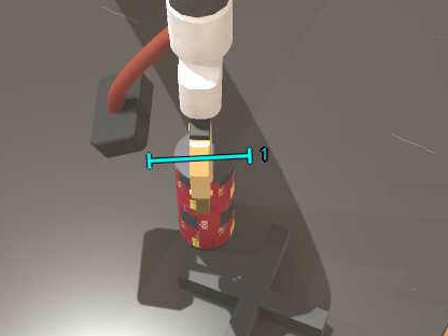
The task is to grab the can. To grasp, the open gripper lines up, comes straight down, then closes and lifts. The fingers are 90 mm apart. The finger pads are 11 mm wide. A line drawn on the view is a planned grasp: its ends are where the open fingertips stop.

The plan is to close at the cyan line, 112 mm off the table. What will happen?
It's held firmly, and lifts cleanly.
